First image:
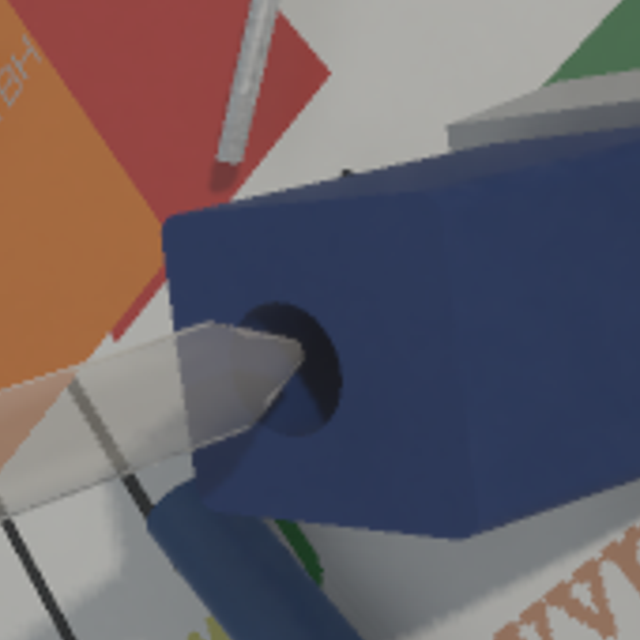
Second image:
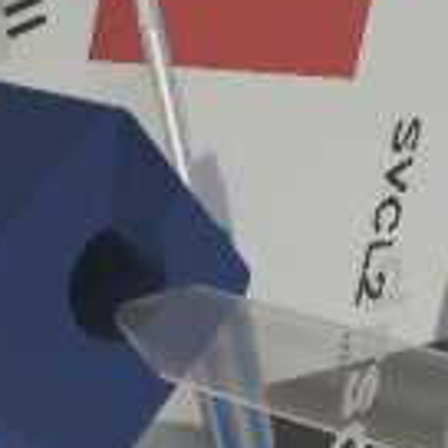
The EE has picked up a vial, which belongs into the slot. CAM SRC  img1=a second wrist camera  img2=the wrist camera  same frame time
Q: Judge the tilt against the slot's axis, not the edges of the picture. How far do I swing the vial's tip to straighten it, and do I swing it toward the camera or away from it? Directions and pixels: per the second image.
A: 3°, toward the camera
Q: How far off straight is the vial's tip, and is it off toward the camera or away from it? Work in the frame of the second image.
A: 3°, away from the camera
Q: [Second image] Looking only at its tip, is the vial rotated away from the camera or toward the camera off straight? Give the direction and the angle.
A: Away from the camera, 3°
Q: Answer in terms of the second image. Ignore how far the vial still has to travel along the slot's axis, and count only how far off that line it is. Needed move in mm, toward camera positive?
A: 0.7 mm
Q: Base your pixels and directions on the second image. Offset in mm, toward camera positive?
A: -0.7 mm
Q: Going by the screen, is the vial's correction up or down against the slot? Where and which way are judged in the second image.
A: The correction is up on the screen.
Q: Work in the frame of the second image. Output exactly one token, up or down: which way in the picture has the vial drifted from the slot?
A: down
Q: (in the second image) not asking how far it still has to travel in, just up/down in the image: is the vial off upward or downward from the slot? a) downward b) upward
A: a
